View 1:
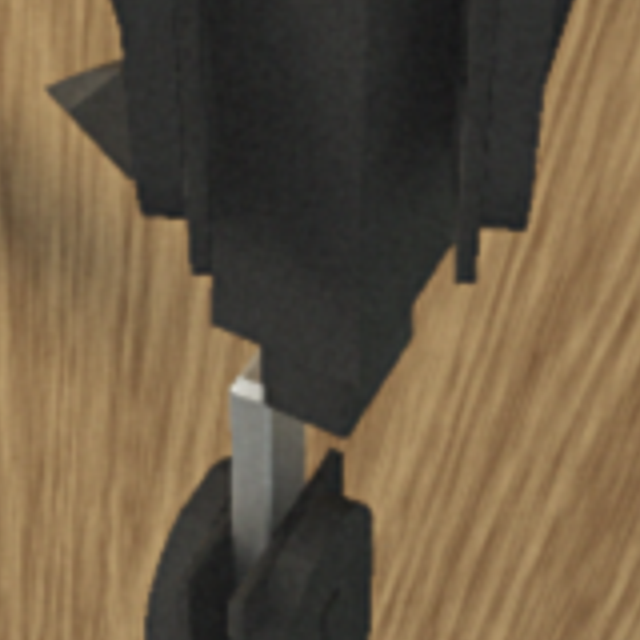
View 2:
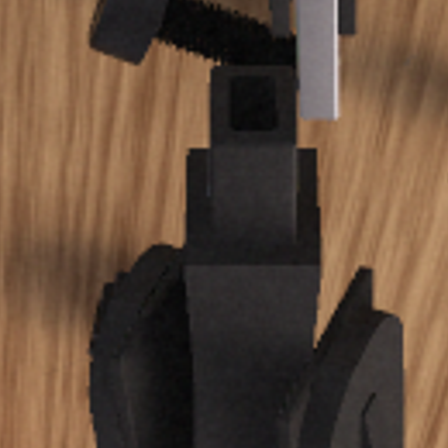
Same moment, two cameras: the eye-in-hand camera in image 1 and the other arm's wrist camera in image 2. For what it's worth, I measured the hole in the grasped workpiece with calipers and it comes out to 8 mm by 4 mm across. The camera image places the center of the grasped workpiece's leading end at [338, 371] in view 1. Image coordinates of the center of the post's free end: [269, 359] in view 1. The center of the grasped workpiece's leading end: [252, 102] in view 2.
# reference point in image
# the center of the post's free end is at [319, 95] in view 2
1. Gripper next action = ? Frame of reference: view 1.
Tilt the grasped workpiece's back end 8° further from the camera, pivoting on its leading end. Turn it 3° anticlockwise, as seen from its back end. Move the grasped workpiece 5.3 mm to the left and 2.2 mm further from the camera. Then push it straight on.
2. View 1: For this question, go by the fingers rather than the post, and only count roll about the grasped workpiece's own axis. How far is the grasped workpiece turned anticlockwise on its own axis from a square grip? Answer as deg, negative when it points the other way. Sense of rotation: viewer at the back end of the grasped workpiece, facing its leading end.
-26
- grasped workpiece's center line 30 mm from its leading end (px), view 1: [339, 88]
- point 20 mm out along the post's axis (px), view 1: [269, 154]
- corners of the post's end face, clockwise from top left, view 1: [273, 328], [302, 338], [265, 391], [236, 380]
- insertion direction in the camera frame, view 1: [-0.05, 0.68, 0.73]
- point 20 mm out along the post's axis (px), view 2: [323, 250]
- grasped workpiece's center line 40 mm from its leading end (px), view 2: [251, 426]
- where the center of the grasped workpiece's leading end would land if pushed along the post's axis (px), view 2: [252, 93]
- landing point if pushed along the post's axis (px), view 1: [338, 381]
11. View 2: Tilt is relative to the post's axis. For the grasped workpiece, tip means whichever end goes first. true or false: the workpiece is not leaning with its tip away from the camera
false
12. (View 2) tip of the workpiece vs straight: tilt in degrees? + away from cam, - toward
+8°
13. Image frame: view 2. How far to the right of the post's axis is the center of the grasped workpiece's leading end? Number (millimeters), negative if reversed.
-5.7
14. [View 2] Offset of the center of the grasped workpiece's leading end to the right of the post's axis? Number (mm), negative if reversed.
-5.7
